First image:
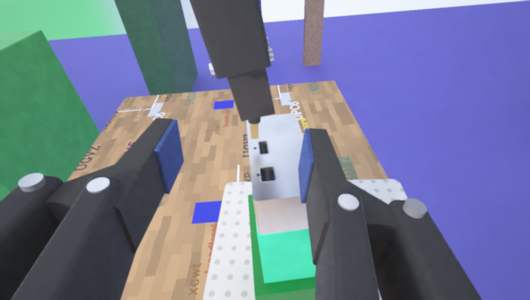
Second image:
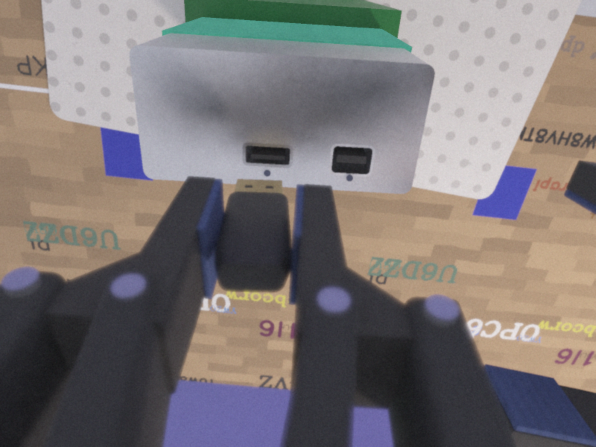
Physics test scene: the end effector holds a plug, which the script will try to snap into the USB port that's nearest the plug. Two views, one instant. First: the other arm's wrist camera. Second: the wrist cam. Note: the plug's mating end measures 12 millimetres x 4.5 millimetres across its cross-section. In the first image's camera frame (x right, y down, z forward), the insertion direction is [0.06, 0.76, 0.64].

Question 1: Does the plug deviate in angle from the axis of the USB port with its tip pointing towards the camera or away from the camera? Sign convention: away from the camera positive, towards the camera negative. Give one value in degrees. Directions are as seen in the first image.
3.3
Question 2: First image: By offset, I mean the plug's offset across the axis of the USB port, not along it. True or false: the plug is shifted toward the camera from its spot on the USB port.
False
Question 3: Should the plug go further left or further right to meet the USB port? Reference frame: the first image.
right
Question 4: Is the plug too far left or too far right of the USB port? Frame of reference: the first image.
left
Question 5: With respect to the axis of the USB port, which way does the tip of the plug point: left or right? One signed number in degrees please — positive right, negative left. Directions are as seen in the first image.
-3.7
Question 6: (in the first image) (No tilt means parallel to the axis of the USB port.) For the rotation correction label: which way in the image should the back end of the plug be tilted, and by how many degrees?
Left, 3.7°
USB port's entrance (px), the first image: [263, 147]
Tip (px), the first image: [254, 132]
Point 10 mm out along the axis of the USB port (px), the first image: [262, 135]
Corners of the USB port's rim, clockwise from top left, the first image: [258, 141], [266, 141], [268, 153], [260, 154]
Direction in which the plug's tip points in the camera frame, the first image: [0.00, 0.73, 0.68]
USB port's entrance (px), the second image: [267, 155]
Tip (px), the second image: [259, 187]
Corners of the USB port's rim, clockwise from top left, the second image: [245, 145], [290, 148], [289, 165], [245, 162]
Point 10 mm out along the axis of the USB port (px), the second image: [264, 168]
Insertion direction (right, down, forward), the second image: [0.01, -0.49, 0.87]
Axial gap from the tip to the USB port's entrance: 11.5 mm
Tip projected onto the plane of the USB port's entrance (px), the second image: [263, 170]
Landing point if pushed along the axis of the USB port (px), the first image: [255, 147]
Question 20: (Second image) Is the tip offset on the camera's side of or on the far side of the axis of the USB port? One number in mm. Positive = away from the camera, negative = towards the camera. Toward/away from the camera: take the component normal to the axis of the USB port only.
5.0
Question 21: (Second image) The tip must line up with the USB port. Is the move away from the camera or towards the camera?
Towards
